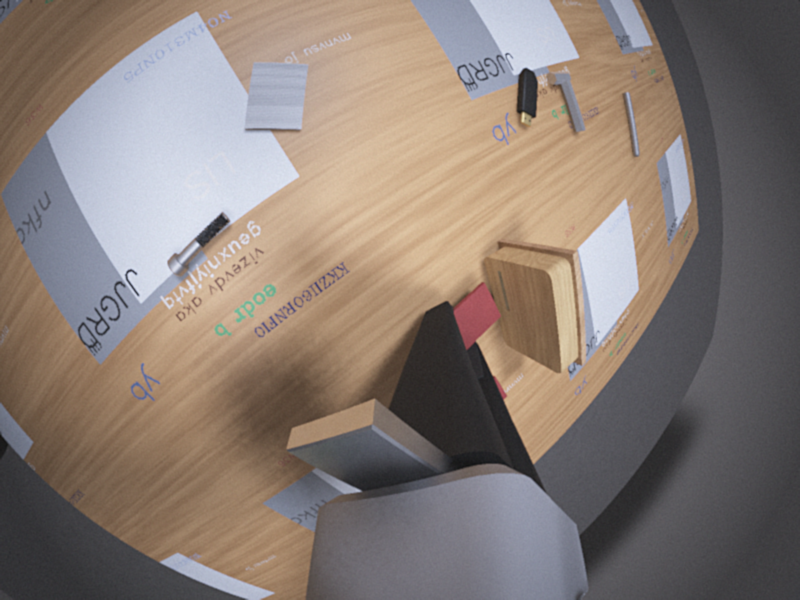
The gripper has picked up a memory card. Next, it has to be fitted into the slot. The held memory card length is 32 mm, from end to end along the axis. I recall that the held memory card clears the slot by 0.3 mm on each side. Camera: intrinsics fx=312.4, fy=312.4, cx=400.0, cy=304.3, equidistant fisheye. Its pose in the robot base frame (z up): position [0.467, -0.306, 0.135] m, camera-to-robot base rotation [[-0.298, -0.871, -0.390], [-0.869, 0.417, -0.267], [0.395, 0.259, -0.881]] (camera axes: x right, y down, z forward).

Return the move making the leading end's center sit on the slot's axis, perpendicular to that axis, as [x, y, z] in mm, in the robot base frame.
[0.1, 0.0, -0.1]
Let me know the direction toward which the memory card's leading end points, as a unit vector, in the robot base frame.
[0.28, -0.96, -0.01]
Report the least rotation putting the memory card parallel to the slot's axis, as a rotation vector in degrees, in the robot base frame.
[0, 0, -13]
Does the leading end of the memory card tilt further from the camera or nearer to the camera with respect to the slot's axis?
Nearer
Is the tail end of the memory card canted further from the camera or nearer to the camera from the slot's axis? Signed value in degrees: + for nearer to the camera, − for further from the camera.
-7
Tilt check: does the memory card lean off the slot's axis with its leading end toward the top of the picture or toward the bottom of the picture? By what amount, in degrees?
Up, 11 deg
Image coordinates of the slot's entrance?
[503, 291]
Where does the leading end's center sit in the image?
[492, 299]
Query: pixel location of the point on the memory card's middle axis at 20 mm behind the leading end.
[465, 324]
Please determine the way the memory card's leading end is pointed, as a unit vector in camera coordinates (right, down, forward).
[0.74, -0.65, 0.15]
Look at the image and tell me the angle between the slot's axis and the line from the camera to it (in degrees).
58 deg
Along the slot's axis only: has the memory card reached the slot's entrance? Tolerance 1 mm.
No
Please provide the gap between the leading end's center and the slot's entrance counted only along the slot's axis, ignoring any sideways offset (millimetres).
8.8 mm
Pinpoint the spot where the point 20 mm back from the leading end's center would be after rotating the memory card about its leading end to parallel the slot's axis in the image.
[462, 317]
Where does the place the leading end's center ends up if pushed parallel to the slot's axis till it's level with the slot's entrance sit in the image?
[504, 291]
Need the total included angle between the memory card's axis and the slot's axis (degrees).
13 deg
